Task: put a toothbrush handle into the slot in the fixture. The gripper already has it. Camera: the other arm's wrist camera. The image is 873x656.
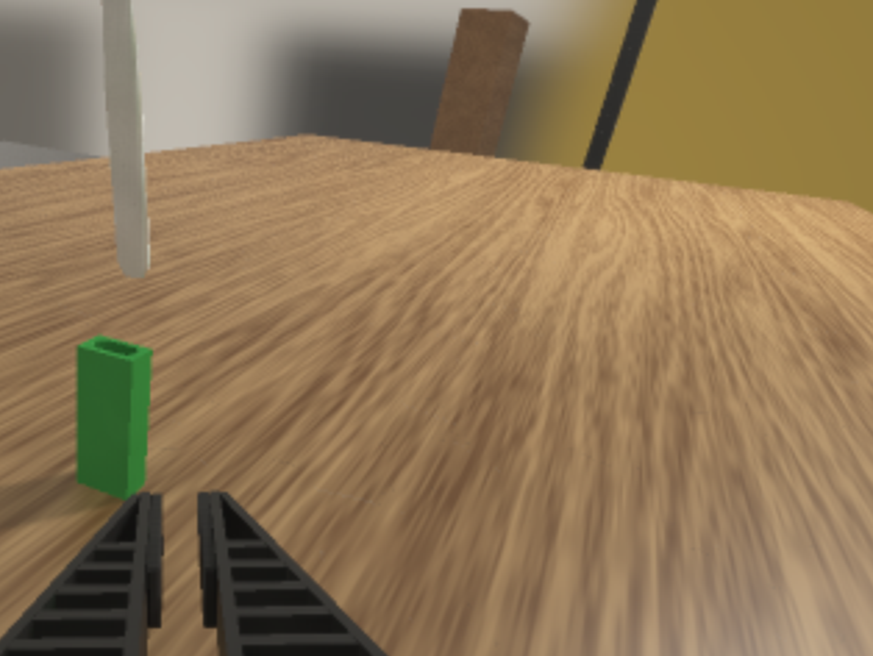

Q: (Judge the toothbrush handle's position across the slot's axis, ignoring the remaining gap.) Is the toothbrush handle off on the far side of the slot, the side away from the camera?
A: Yes
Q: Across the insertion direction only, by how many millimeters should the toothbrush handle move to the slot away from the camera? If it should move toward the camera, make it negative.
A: -4.2 mm
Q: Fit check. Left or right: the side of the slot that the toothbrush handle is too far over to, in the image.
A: Right
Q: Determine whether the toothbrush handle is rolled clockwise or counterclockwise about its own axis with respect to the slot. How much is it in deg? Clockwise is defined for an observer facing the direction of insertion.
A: Can't tell exactly from this view: probably between 16° clockwise and 18° counterclockwise. I'd look again from closer, or from another side.
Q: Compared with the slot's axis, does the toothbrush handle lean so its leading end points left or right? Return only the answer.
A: right
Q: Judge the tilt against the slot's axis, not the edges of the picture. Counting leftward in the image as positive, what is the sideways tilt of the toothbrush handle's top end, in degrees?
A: 6°
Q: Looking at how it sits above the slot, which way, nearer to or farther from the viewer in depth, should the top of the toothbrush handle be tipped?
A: Toward the viewer
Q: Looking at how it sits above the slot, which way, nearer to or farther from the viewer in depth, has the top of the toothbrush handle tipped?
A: Away from the viewer
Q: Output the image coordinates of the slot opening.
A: (114, 347)
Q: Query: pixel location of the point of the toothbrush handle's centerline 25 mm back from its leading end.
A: (128, 181)
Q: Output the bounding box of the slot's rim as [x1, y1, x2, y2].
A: [92, 340, 137, 355]
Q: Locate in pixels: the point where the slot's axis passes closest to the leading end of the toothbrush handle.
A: (116, 280)
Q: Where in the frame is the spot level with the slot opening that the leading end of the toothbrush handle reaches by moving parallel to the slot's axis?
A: (132, 342)
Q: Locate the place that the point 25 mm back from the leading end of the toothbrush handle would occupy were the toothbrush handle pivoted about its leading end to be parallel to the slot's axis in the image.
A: (138, 182)
